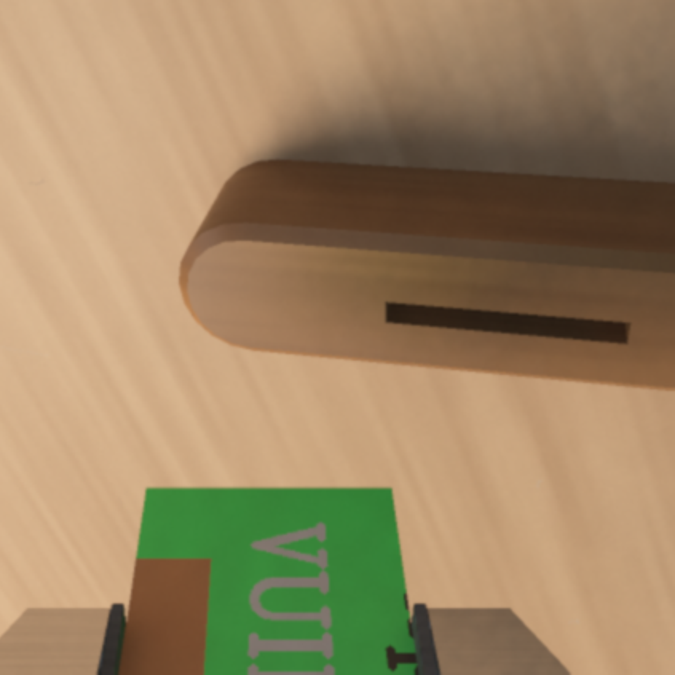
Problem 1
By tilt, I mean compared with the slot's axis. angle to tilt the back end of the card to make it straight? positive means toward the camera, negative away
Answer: -2°

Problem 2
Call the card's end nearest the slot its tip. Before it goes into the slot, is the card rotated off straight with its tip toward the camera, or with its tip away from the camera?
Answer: It's rotated with its tip away from the camera.

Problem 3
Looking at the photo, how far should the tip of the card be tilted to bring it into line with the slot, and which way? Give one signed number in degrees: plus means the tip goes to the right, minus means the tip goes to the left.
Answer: 12°

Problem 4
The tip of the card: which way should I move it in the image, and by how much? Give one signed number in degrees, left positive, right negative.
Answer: -12°

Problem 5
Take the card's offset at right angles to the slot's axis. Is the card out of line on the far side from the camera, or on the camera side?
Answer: On the far side from the camera, 14 mm.

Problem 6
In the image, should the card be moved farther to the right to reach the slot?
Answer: Yes

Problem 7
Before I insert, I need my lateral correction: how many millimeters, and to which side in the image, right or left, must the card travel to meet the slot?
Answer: 19 mm, right

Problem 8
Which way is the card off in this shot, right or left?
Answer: It's off to the left.

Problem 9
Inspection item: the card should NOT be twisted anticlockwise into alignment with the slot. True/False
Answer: False

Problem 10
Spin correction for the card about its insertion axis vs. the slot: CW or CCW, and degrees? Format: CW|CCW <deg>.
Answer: CCW 2

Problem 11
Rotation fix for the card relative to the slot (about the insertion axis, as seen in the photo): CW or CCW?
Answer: CCW
